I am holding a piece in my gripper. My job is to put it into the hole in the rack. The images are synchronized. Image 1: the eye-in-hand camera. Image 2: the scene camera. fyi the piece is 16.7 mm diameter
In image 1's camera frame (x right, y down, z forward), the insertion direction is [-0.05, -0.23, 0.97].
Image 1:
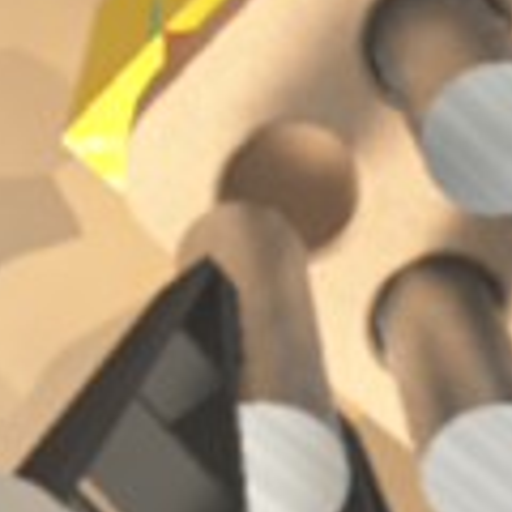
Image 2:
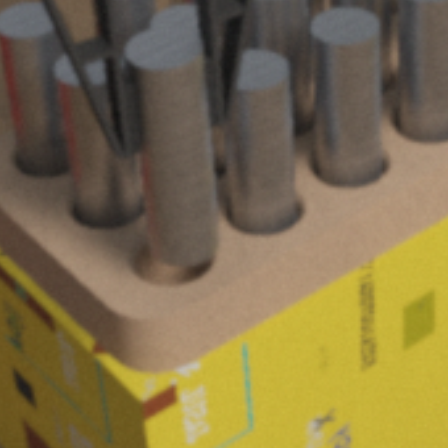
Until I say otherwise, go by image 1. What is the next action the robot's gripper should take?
Move the piece 7.8 mm to the right and 4.5 mm nearer to the camera. Then guide it straight in.
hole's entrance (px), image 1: [291, 193]
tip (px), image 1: [240, 263]
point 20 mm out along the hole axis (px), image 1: [301, 249]
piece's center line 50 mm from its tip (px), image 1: [257, 456]
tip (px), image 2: [184, 243]
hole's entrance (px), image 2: [172, 257]
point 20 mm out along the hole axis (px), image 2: [164, 192]
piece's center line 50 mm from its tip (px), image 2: [165, 66]
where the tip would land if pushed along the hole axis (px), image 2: [188, 277]
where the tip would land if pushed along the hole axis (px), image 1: [237, 232]
